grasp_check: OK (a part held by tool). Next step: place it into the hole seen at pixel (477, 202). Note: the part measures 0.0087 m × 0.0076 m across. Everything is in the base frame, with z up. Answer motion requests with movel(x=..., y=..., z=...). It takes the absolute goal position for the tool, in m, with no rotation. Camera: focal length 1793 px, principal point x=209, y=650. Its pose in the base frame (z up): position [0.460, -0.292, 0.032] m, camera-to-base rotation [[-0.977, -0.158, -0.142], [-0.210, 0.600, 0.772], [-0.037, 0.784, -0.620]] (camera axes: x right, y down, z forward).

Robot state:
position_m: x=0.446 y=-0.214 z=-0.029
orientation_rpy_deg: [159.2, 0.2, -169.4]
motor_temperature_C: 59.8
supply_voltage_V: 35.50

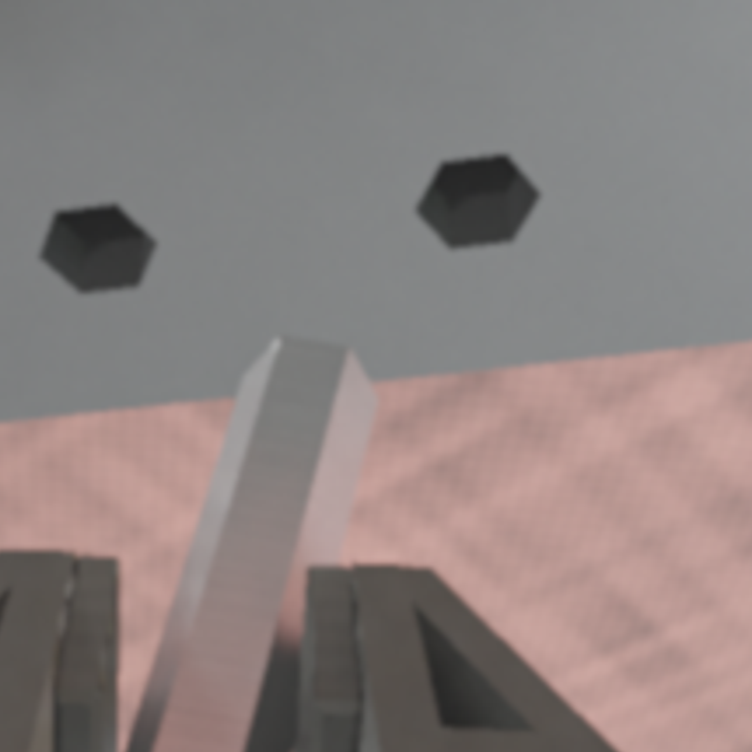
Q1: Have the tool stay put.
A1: movel(x=0.446, y=-0.214, z=-0.029)
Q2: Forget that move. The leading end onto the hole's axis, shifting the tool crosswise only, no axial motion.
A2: movel(x=0.433, y=-0.213, z=-0.029)
